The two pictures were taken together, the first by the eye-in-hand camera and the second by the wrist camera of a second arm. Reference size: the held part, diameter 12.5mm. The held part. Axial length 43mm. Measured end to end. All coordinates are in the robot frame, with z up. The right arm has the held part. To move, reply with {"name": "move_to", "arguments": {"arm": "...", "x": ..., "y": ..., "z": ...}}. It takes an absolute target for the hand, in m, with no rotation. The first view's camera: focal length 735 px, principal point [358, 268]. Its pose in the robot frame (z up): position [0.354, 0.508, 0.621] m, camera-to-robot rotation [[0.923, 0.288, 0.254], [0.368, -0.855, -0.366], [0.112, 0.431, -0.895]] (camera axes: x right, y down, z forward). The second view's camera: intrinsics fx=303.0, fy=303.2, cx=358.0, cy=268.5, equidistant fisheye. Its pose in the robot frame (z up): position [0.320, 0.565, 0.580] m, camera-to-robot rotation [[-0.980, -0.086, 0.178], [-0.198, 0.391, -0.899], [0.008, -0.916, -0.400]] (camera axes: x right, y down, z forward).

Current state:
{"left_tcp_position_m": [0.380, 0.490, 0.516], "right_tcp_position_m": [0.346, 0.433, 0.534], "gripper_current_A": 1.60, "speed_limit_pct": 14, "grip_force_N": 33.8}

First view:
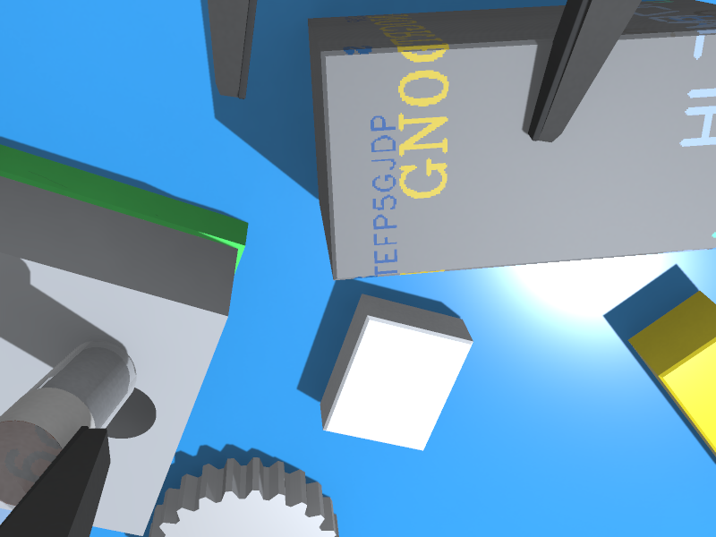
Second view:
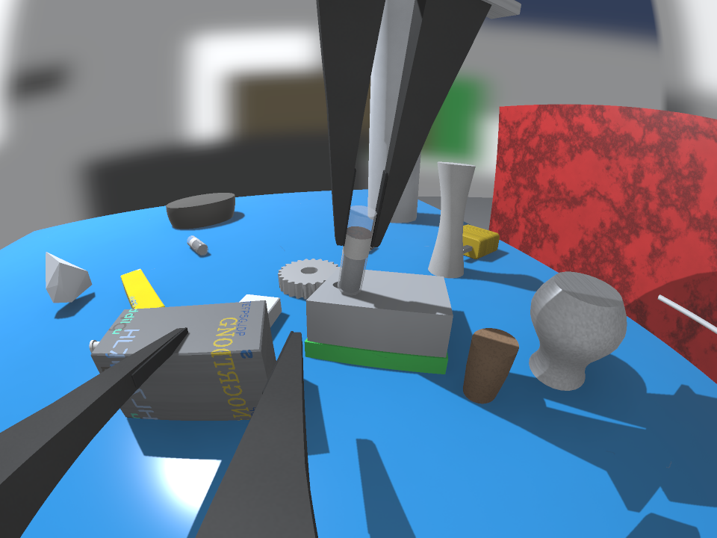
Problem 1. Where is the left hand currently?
[0.380, 0.490, 0.516]
